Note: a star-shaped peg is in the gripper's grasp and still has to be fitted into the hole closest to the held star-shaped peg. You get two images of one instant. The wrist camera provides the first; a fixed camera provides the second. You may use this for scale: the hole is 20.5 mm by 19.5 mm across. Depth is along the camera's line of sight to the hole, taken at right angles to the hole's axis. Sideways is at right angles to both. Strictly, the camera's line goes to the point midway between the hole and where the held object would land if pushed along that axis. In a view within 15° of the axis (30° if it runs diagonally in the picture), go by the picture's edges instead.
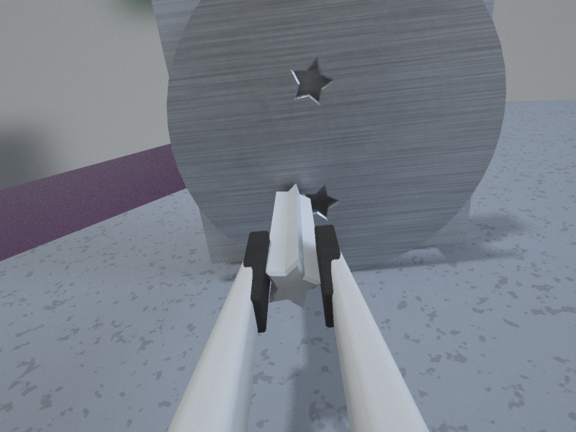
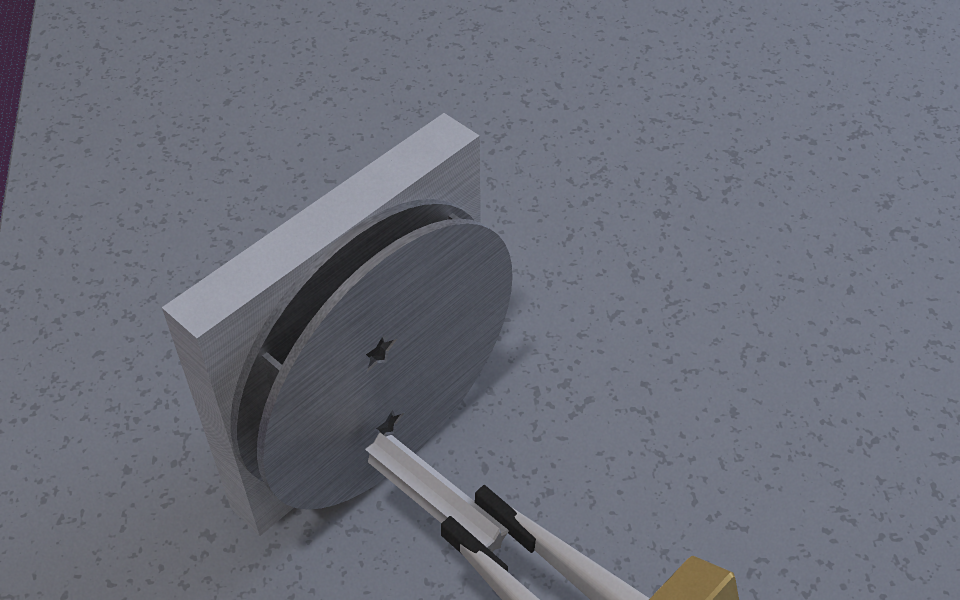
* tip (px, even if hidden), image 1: (292, 199)
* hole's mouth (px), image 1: (320, 203)
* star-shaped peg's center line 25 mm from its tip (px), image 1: (292, 215)
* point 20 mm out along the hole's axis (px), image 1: (322, 216)
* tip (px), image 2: (376, 445)
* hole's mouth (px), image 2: (388, 426)
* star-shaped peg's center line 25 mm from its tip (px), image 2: (407, 470)
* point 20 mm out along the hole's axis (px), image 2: (413, 446)
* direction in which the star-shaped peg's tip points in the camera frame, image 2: [-0.72, -0.49, 0.48]
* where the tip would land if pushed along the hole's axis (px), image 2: (366, 436)
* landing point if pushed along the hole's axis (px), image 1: (292, 194)
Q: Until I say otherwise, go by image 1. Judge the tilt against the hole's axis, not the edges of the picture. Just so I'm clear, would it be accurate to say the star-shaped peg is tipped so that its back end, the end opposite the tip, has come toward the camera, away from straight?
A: Yes
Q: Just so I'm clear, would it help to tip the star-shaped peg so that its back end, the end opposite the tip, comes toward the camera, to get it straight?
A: No
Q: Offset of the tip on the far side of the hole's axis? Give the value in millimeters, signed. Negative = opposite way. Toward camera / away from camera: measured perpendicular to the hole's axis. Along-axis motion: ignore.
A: -7.3
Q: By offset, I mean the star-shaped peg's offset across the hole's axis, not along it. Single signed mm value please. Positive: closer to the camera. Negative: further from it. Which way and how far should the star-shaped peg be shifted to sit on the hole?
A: -7.3
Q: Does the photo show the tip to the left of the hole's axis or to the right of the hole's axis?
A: left
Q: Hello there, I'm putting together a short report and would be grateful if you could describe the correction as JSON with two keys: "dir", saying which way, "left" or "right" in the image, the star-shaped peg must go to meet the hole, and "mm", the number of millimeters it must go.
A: {"dir": "right", "mm": 16.1}
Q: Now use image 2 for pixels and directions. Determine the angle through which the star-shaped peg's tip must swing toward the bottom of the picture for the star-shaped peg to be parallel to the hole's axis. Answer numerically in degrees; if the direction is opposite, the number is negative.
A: -1
